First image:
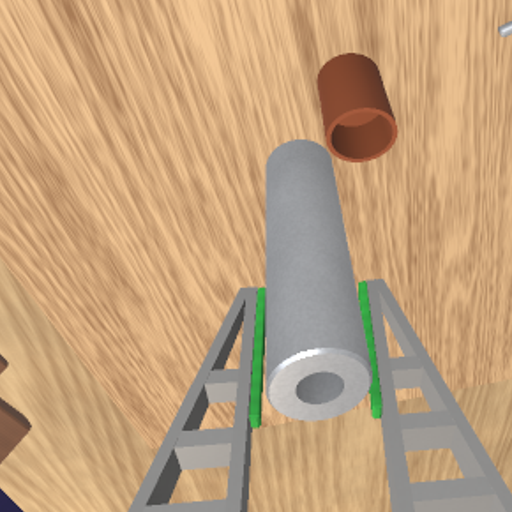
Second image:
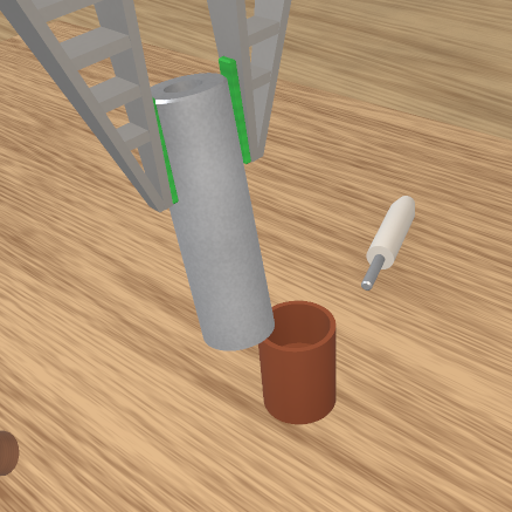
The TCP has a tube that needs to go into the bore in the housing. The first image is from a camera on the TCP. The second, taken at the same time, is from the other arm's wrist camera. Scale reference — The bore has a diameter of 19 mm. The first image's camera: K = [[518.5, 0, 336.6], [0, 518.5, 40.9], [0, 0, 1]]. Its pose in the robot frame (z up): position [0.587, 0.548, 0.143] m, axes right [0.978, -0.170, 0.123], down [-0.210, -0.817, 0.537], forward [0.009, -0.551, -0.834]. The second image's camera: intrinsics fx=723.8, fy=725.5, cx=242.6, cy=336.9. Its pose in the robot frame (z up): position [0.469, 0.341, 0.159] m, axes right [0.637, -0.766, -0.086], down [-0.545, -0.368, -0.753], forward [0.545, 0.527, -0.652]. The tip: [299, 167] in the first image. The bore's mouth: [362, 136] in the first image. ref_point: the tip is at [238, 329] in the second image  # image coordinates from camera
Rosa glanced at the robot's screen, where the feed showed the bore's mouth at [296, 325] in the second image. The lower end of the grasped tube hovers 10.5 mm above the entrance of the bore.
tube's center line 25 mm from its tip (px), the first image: [305, 232]
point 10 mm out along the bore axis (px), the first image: [367, 160]
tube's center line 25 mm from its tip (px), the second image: [218, 242]
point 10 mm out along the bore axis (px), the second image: [294, 296]
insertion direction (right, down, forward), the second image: [0.09, 0.75, 0.65]
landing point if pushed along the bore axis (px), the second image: [242, 359]
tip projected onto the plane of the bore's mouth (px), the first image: [297, 141]

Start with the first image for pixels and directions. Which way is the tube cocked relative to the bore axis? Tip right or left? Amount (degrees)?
1.2° left

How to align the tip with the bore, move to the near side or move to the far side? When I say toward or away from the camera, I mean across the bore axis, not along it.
far side

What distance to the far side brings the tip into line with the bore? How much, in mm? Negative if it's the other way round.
2

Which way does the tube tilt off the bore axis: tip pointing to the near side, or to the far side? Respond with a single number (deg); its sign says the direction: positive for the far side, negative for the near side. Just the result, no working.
9.1

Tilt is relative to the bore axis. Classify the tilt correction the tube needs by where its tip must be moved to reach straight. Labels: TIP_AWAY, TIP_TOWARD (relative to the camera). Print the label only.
TIP_TOWARD
